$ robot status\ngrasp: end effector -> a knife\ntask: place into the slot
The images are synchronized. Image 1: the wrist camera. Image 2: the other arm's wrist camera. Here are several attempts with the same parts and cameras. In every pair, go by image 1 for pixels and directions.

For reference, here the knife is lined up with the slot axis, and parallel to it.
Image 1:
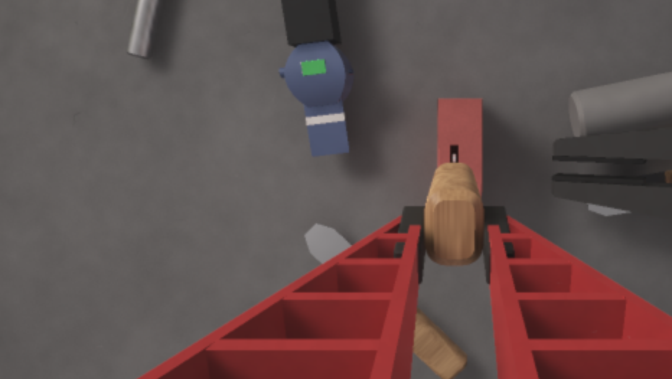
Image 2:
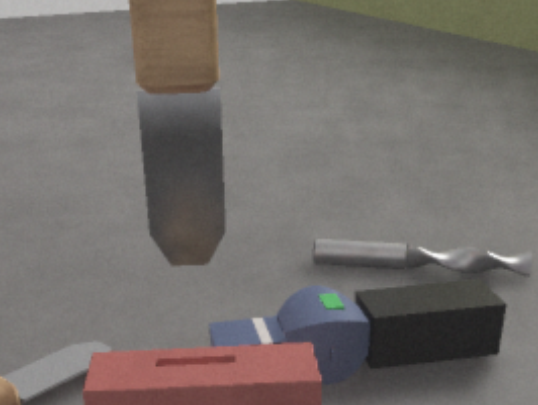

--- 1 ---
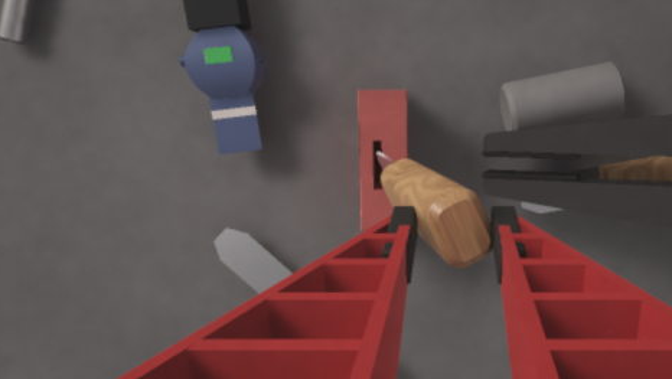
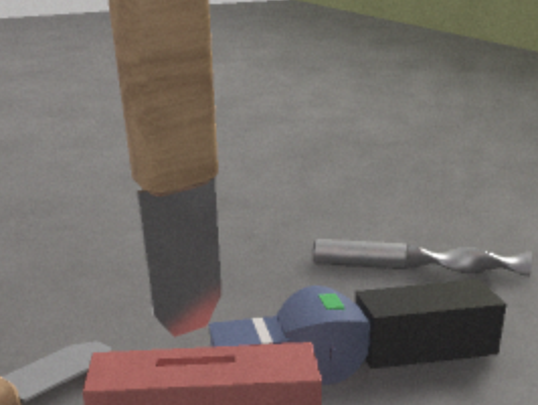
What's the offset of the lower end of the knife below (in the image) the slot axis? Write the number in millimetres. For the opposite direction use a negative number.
0.8
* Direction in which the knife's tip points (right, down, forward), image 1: [-0.28, -0.16, 0.95]

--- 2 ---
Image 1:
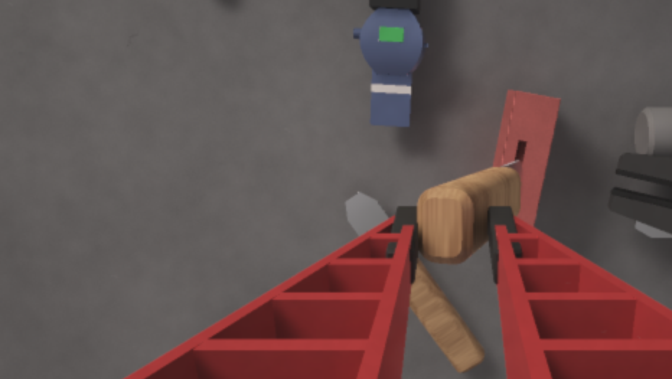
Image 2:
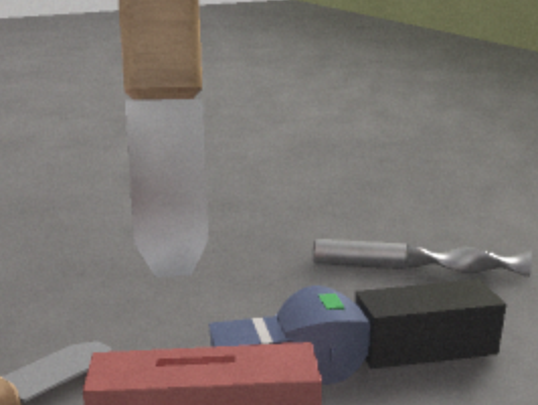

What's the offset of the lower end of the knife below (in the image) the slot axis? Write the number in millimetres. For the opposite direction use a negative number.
3.9
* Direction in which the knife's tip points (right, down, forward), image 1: [0.28, -0.11, 0.96]
